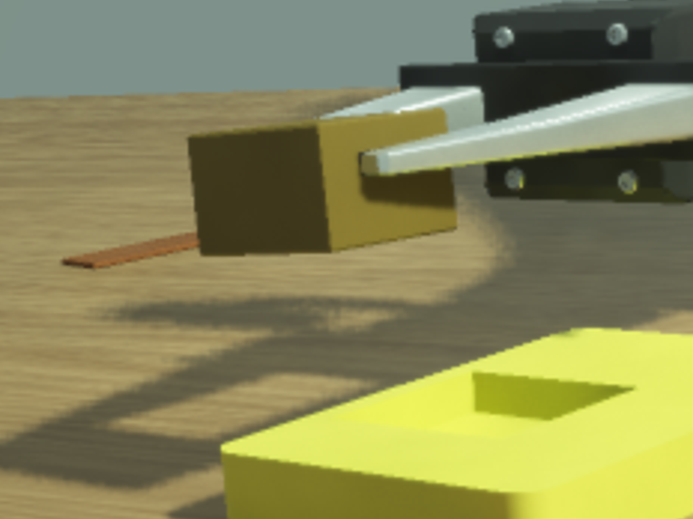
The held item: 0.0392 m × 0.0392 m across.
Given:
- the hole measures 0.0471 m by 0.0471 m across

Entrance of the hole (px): x=485, y=402
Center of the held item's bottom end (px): x=329, y=243
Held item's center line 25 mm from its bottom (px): x=316, y=127
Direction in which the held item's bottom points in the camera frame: [0.11, 0.99, 0.02]
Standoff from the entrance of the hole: 37.2 mm
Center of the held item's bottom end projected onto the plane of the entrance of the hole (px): x=346, y=413
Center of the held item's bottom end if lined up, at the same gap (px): x=469, y=231
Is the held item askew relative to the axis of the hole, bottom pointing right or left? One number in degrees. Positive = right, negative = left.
1
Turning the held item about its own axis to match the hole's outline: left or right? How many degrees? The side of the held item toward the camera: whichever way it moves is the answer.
0°
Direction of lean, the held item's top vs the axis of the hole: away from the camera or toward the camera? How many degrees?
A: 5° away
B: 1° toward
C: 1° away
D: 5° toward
A
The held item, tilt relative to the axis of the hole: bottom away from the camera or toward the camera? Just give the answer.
Toward
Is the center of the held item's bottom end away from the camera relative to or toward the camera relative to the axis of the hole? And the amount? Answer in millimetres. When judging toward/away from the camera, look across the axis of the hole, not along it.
Can't tell exactly from this view: somewhere between 4.0 mm toward and 8.0 mm away. I'd look again from closer, or from another side.
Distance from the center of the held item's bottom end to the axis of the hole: 30.0 mm
